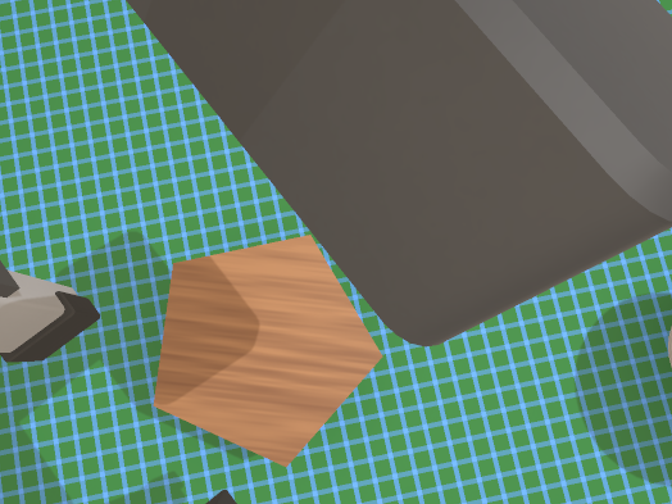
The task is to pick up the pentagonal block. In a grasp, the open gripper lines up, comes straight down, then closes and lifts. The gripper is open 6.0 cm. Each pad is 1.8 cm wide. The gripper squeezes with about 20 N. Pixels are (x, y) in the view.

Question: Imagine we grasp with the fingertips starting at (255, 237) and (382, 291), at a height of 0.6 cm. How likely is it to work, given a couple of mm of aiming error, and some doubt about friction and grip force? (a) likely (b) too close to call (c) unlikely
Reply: c
